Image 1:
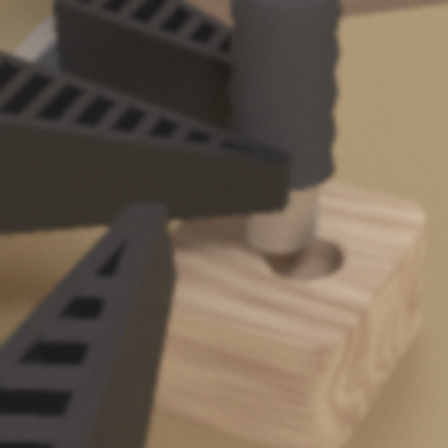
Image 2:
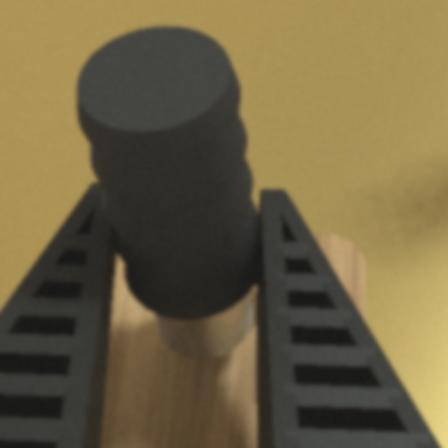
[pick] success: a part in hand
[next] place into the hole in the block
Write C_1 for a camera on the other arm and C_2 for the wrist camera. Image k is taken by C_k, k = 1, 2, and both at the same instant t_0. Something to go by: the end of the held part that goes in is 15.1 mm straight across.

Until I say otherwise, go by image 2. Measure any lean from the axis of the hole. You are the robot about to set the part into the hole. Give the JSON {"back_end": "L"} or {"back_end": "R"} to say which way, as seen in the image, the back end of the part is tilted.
{"back_end": "L"}
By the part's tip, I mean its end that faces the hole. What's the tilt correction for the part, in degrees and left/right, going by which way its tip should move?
7° left
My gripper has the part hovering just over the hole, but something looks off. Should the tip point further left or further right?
Further left.
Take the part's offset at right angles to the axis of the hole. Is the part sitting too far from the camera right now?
No
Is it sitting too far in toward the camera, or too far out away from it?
Too far in toward the camera
